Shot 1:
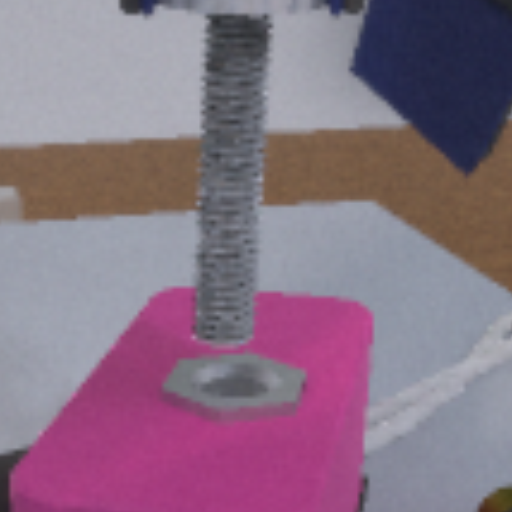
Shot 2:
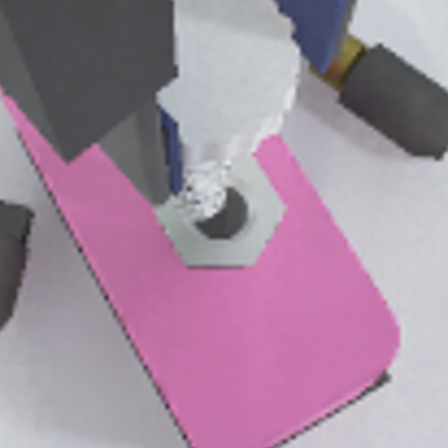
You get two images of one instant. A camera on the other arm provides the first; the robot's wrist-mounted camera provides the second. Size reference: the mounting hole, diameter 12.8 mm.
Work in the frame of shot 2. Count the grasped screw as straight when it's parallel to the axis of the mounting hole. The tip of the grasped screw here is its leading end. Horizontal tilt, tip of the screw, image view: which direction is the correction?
Right
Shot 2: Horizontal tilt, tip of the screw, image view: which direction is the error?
Left
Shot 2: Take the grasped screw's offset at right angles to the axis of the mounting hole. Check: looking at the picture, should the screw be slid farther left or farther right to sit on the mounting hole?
Farther right
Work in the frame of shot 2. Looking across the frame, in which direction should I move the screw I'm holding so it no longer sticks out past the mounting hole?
To the right.
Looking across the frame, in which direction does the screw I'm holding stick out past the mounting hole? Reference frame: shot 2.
To the left.
